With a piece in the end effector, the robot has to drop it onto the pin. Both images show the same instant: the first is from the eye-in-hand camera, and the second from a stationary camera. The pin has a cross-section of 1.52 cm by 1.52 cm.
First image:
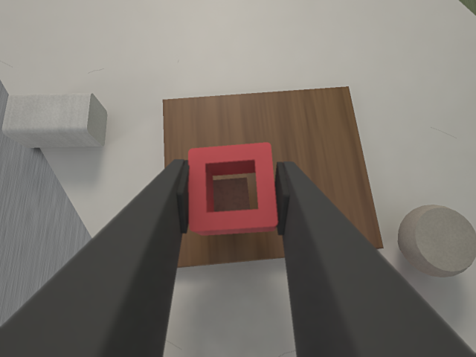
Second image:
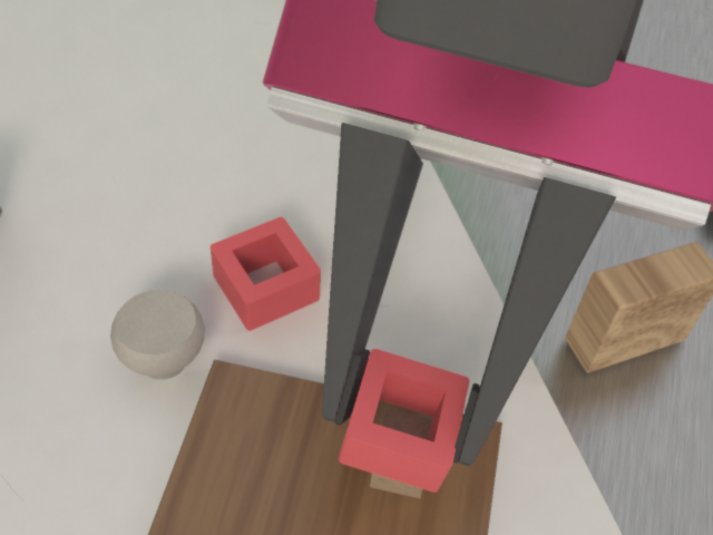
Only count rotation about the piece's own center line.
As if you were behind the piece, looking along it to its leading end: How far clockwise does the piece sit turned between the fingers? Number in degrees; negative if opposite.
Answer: -4.0
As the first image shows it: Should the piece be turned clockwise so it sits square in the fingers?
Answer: Yes
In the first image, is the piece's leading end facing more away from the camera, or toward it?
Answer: Away
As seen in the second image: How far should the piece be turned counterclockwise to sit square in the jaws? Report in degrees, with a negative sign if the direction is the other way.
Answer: -4.0
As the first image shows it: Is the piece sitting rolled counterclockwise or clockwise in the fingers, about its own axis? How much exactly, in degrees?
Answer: Counterclockwise, 4.0 degrees
